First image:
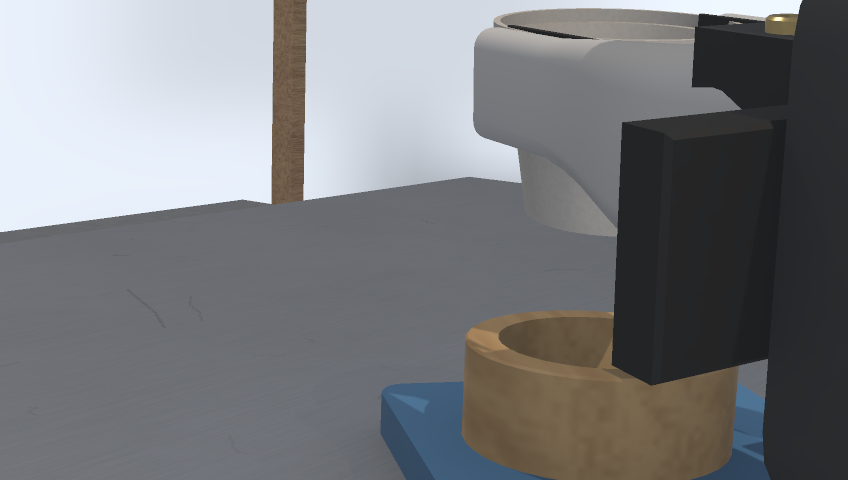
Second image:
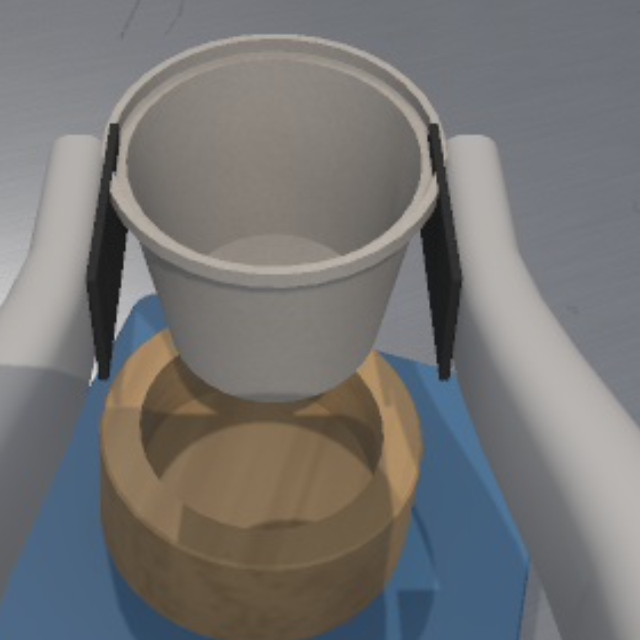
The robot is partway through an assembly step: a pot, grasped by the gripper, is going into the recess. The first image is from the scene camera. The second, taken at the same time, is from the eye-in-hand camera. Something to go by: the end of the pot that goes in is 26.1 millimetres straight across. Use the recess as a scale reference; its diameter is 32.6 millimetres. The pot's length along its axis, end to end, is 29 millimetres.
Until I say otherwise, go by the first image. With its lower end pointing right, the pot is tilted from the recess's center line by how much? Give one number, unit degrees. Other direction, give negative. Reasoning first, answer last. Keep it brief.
Lower end at [608, 212]
20 mm back along its center line: [616, 85]
If it were straight, that would be at [616, 83]
The difference has a component of 0.1 px right
At about 6.64 px/mm, that's 0.1 / 6.64 = 0.0 mm
Its back end leans asin(0.0 / 20) = 0° that way
=> 0

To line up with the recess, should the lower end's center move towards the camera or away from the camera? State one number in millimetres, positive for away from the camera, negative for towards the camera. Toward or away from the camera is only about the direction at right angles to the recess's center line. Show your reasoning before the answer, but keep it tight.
The first image: lower end at [608, 212], recess at [600, 341]
The second image: lower end at [273, 312], recess at [262, 422]
Let g be the gap along the axis, d the offset away from the first image's camera, and s the offset to the right in the first image
s ≈ 0.1 mm
In the first image it looks 20.0 mm out along the axis: 0.97 g + 0.24 d = 20.0
In the second image it looks 0.0 mm across the axis (right is positive): 0.55 d + 0.84 s = 0.0
Solving: g = 20.7 mm, d = -0.2 mm
=> 0.2

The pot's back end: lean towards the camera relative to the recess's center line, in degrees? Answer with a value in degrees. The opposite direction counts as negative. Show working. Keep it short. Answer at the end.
If it were straight, the pot would be seen about 82° from end-on
It's seen about 75° from end-on
Its back end leans 82 - 75 = 7° towards the camera, so its lower end points away from the camera
=> 7
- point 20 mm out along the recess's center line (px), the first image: [607, 216]
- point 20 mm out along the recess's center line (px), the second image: [273, 315]
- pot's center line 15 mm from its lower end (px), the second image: [274, 230]
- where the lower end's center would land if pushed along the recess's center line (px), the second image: [262, 423]
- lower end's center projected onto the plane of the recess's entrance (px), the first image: [601, 341]

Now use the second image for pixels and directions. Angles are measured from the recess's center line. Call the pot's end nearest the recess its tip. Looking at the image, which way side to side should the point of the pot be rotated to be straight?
Left

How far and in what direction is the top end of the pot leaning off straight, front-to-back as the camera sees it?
6° toward the camera
